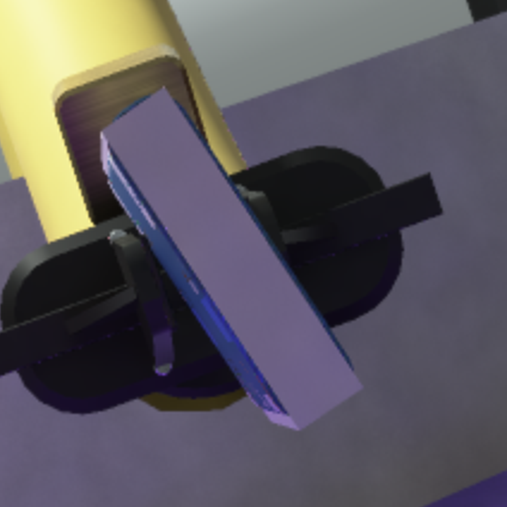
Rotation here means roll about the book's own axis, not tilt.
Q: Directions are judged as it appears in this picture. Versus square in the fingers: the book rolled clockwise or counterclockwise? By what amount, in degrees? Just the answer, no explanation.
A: Counterclockwise, 14.3 deg
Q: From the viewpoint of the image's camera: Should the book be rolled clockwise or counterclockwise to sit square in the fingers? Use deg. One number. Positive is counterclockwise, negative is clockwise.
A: -14.3
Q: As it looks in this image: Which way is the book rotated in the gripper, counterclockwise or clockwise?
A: Counterclockwise
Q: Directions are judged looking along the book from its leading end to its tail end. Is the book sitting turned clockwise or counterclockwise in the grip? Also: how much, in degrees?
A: Counterclockwise, 14.3 deg
